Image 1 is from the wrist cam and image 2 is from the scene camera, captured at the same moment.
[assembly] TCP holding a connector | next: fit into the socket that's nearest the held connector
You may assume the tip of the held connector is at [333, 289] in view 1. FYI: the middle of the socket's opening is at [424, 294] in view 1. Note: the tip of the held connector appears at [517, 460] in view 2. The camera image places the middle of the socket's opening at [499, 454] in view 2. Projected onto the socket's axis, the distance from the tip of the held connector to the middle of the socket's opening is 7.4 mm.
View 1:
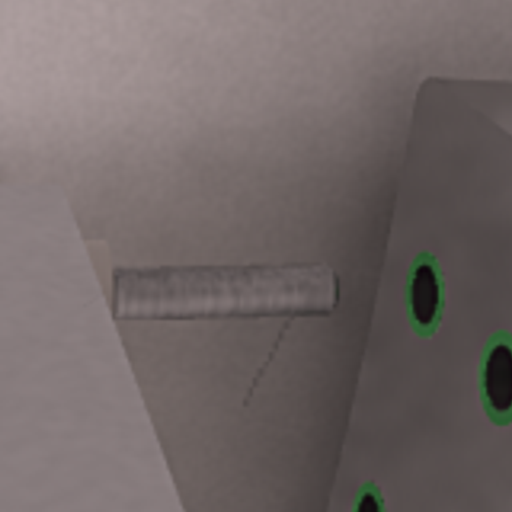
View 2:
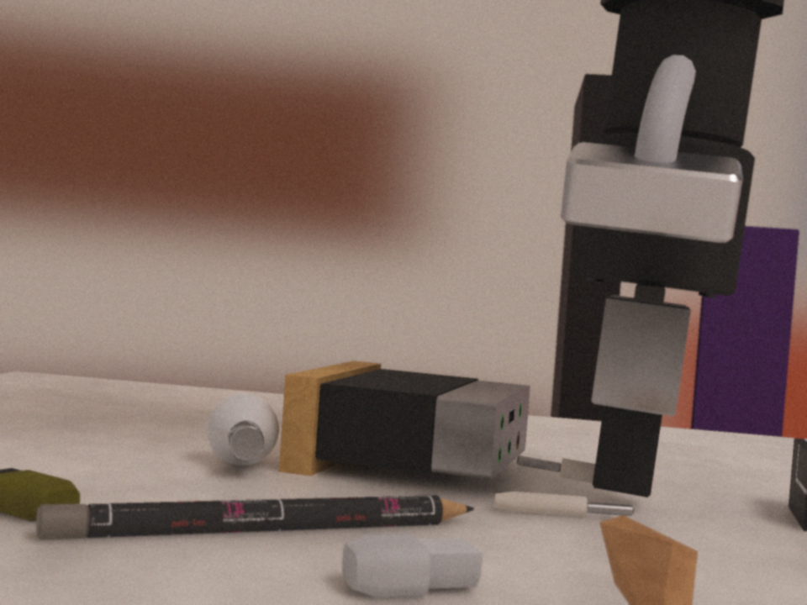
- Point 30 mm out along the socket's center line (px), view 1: [50, 295]
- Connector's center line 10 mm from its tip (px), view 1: [208, 292]
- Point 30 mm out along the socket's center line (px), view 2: [572, 463]
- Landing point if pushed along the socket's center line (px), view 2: [499, 457]
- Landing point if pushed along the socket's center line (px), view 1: [418, 288]
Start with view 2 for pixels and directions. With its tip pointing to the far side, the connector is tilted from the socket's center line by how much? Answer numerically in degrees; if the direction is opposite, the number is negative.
-4
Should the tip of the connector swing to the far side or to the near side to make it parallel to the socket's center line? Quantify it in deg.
Far side, 4°
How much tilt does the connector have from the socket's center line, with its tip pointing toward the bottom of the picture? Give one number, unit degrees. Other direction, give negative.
-3
